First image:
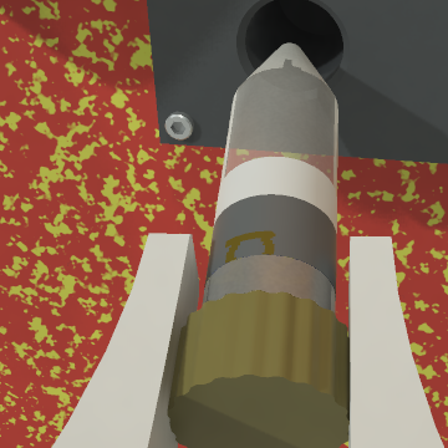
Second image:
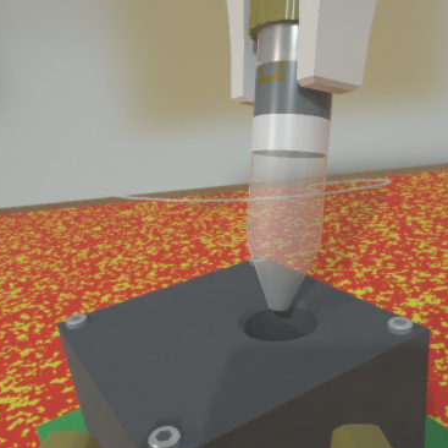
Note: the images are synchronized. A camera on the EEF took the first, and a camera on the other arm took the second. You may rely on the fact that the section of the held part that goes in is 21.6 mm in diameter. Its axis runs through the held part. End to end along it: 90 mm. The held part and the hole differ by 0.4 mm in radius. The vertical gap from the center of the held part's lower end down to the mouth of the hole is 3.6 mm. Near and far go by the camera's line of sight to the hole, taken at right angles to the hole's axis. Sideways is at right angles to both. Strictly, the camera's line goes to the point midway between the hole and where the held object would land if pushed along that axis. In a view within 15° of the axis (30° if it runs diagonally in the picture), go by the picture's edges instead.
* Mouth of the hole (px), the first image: [292, 48]
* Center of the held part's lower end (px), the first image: [289, 53]
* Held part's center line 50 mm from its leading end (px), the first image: [276, 220]
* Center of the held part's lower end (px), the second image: [278, 308]
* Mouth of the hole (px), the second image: [280, 319]
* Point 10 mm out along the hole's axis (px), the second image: [277, 288]
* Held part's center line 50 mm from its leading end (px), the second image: [290, 135]
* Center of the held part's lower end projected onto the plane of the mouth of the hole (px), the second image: [279, 319]
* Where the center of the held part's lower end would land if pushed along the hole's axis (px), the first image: [292, 47]
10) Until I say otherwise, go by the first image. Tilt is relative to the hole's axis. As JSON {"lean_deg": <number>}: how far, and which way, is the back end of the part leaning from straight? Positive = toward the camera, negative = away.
{"lean_deg": -11}
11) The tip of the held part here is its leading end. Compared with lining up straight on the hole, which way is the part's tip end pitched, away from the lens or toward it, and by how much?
Toward the lens, 11°
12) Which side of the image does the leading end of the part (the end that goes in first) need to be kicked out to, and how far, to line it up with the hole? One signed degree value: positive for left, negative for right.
-13°
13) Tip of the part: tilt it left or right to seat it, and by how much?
Right by 13°
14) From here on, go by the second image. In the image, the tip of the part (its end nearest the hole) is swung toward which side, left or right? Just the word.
left
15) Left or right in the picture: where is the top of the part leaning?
Right
